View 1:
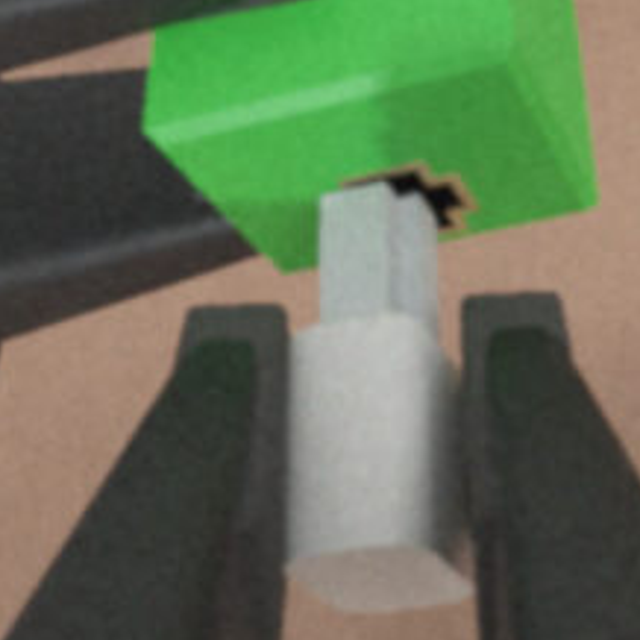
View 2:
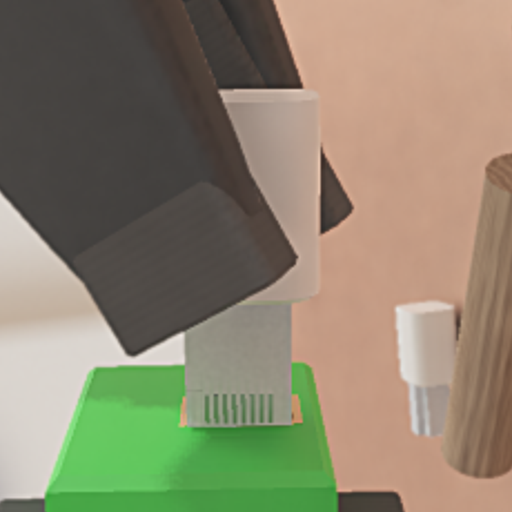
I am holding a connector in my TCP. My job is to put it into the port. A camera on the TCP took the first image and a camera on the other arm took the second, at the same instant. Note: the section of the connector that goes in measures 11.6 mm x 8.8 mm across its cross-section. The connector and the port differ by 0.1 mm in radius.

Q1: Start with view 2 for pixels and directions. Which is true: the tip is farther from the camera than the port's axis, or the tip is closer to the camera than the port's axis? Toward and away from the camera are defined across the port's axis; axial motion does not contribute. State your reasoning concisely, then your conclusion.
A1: View 2: tip at (239, 416), port at (240, 410)
View 1: tip at (374, 216), port at (404, 205)
Let g be the gap along the axis, d the offset away from view 2's camera, and s the offset to the right in view 2
s ≈ -0.2 mm
In view 2 it looks -0.7 mm out along the axis: 0.93 g + 0.38 d = -0.7
In view 1 it looks -3.1 mm across the axis (right is positive): 0.94 d + 0.33 s = -3.1
Solving: g = 0.6 mm, d = -3.2 mm
So: Closer

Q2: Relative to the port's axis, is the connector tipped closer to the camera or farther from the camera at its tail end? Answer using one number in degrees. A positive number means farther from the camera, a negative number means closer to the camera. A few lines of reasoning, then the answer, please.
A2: If it were straight, the connector would be seen about 68° from end-on
It's seen about 68° from end-on
Its tail end leans 68 - 68 = 0°
So: 0

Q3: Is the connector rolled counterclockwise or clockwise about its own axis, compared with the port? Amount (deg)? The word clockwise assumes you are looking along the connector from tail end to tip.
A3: 1° clockwise

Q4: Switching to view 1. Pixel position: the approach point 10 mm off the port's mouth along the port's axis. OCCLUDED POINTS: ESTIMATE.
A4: (407, 296)

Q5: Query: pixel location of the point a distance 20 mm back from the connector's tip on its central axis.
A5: (377, 406)

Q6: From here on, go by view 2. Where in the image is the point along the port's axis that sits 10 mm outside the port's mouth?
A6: (239, 328)

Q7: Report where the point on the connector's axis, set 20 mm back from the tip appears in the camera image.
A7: (236, 244)

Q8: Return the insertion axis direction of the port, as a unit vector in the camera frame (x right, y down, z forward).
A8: [0.02, 0.94, 0.33]

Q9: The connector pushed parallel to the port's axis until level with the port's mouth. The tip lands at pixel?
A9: (239, 420)

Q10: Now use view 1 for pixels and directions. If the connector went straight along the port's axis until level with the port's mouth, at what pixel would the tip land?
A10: (374, 211)

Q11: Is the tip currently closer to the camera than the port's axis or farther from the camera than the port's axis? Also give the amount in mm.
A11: 0.9 mm farther

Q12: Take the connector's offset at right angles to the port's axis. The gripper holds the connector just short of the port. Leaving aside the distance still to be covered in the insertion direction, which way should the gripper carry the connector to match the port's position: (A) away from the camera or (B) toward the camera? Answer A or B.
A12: B
